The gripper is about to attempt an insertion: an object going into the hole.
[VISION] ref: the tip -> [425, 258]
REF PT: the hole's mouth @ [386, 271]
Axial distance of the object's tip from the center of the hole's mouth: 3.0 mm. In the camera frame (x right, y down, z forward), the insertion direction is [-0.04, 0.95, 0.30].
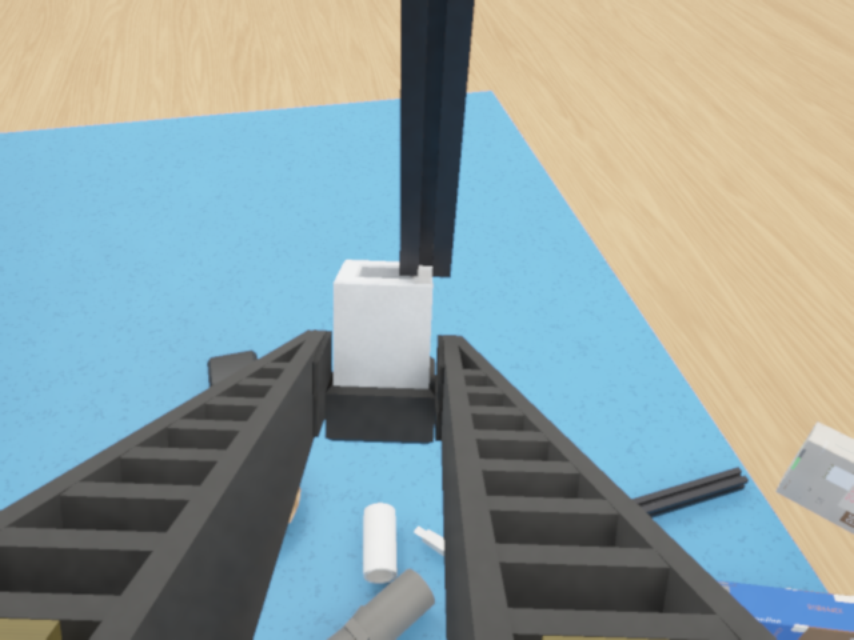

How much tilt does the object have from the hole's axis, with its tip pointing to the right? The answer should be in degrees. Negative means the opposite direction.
1
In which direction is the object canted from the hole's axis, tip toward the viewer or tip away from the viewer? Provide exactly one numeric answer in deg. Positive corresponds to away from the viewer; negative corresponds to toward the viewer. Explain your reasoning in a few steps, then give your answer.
If it were straight, the object would be seen about 78° from end-on
It's seen about 44° from end-on
Its rear end leans 78 - 44 = 34° toward the viewer, so its tip points away from the viewer
Answer: 34
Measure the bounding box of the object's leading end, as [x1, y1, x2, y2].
[399, 239, 451, 278]
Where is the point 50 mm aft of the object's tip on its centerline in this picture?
[436, 16]
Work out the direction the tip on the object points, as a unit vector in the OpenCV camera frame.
[-0.04, 0.63, 0.78]
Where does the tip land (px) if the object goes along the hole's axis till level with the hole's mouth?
[425, 272]
